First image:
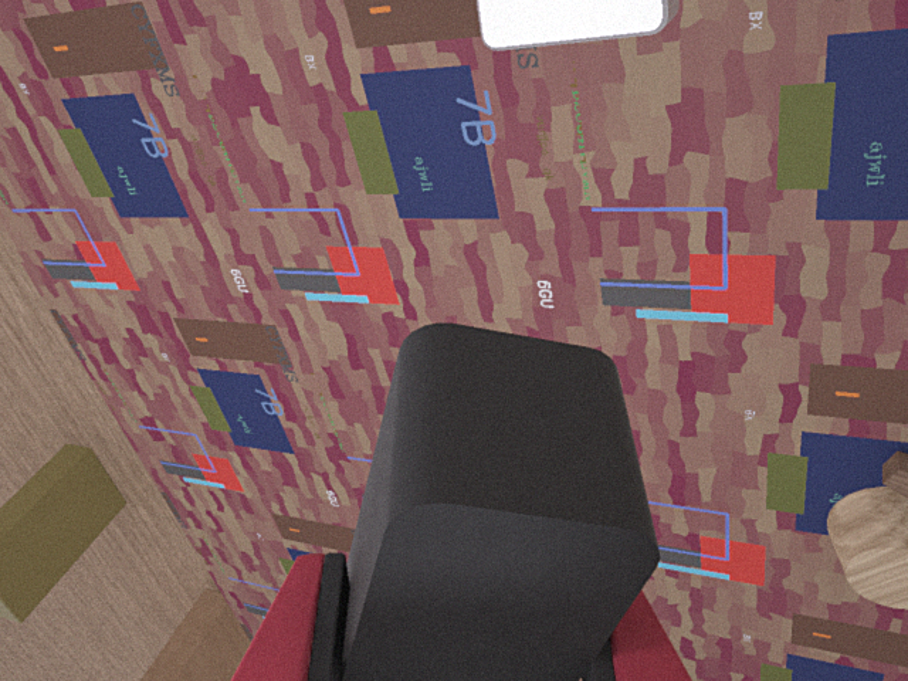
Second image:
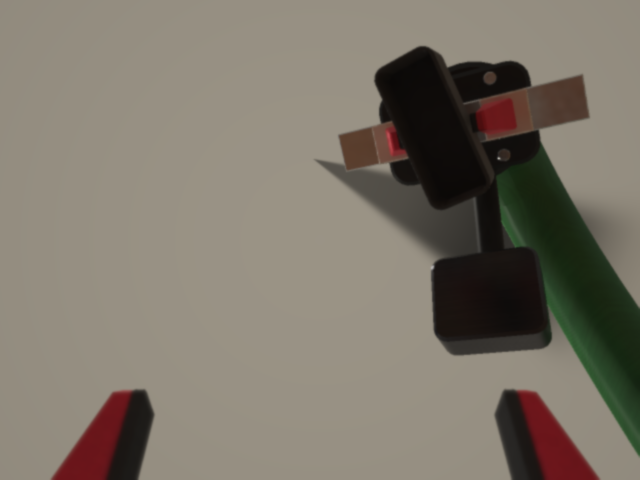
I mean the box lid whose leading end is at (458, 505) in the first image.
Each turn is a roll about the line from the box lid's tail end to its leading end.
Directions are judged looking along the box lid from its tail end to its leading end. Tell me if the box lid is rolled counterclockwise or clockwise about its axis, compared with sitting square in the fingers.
Clockwise
